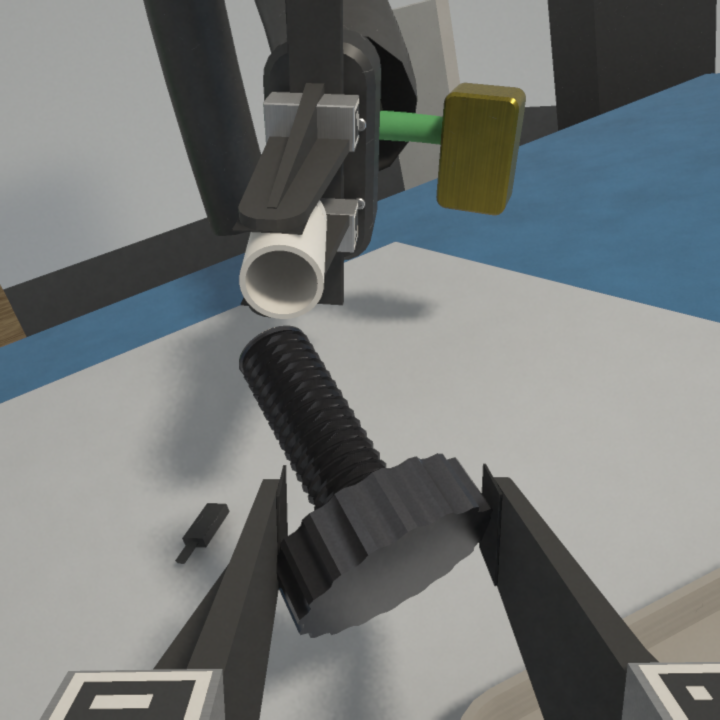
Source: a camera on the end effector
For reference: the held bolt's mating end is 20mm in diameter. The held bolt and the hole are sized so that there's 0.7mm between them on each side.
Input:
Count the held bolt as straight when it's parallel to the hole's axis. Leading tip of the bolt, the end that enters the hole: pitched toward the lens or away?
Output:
Toward the lens
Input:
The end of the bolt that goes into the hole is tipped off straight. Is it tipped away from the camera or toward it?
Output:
toward
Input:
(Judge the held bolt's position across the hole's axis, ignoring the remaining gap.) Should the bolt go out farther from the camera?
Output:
No
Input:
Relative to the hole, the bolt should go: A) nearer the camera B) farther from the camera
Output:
A
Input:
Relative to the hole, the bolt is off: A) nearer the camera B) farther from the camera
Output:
B
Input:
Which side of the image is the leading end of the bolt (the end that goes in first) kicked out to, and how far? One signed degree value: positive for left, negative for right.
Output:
30°
